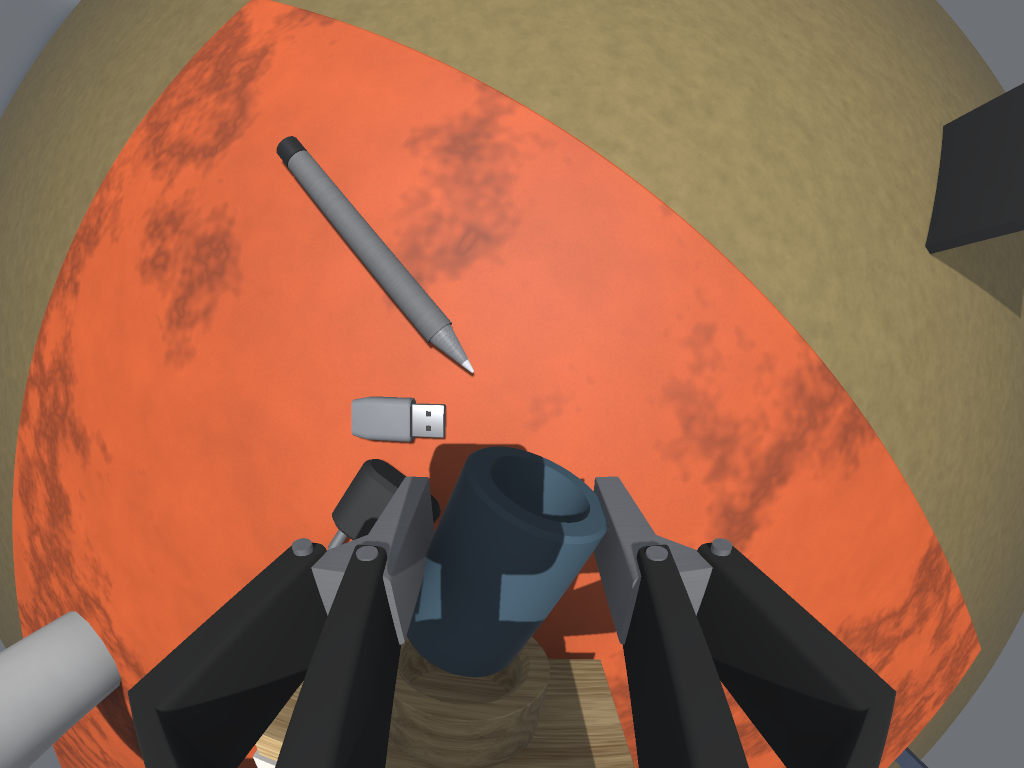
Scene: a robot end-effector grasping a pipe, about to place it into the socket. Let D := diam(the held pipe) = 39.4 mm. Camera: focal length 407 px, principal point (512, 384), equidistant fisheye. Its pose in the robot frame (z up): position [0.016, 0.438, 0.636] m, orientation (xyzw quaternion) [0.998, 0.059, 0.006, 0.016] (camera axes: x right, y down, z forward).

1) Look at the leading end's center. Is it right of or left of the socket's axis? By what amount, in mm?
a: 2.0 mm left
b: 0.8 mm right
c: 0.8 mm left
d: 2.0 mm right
c

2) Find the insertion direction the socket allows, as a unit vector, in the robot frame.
[0.00, -1.00, 0.00]

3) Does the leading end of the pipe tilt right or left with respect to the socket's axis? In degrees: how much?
left, 16.0 degrees

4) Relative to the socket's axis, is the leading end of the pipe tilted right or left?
left

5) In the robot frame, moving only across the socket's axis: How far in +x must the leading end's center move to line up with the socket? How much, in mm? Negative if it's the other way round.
0.9

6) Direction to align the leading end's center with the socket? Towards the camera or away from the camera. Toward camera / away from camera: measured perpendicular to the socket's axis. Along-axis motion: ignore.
towards

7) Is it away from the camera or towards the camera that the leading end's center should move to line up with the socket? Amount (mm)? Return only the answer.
towards, 3.1 mm

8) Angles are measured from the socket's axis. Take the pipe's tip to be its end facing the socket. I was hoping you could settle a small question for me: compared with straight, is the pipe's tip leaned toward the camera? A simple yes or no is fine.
No

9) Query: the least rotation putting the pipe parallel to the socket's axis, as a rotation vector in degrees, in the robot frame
[-13, 0, 17]

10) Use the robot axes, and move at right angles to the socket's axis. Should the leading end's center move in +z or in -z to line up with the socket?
+z

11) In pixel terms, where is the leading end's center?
(461, 626)

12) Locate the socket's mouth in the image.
(461, 657)

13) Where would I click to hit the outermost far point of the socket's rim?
(464, 623)

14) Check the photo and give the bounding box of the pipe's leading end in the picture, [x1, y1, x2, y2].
[402, 582, 517, 677]

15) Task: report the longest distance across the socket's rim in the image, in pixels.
125 px

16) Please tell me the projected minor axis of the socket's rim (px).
75 px

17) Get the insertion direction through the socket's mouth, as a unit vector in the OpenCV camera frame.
[-0.12, 0.99, 0.03]

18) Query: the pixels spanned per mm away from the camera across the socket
1.9

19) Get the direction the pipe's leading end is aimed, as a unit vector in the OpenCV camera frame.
[-0.39, 0.88, 0.25]

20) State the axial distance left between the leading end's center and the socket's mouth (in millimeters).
11.4 mm

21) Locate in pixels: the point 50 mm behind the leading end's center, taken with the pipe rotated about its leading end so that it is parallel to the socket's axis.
(476, 482)

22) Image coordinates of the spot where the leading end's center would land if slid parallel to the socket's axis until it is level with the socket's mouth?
(459, 651)
